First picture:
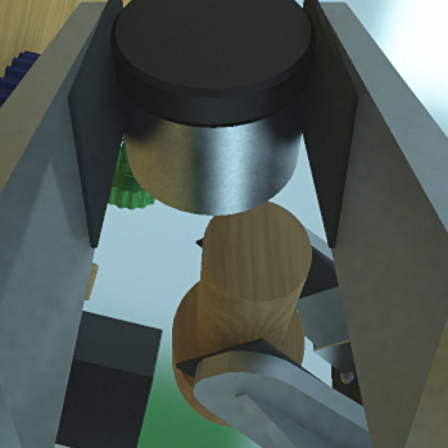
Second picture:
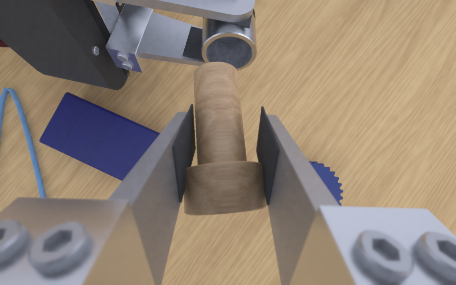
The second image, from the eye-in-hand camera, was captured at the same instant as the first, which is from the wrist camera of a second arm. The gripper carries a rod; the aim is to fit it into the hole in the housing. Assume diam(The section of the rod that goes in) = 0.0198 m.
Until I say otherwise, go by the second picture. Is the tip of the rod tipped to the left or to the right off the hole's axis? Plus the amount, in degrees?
5 degrees left
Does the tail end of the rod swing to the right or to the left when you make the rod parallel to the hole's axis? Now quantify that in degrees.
5 degrees left
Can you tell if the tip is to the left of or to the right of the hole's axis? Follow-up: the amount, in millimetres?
6.4 mm left
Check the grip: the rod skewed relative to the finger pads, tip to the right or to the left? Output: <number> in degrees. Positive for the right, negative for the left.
-6
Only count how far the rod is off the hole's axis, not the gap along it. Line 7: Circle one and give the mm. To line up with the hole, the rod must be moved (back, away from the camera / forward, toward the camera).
Back, away from the camera, 8.7 mm
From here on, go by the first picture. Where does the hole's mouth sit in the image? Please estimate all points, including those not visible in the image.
(213, 145)
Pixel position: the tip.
(257, 246)
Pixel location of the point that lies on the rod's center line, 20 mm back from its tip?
(247, 293)
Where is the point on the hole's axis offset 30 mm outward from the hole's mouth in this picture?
(213, 246)
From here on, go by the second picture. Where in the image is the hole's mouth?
(229, 54)
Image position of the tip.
(215, 75)
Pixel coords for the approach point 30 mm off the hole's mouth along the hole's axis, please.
(229, 107)
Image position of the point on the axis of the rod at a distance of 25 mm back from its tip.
(219, 128)
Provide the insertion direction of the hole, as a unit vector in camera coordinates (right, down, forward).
[0.00, -0.95, 0.30]
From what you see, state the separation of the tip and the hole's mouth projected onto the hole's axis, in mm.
18.8
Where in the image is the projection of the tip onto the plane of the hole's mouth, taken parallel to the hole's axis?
(216, 41)
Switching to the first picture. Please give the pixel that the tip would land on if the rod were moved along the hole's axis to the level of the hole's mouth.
(263, 179)
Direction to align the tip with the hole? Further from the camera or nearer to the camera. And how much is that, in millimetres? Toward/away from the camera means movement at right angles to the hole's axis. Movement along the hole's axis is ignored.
6.8 mm further
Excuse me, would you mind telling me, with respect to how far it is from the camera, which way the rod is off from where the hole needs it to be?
Too near the camera
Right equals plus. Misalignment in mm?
8.4 mm
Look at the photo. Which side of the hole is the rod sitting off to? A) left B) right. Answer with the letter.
B
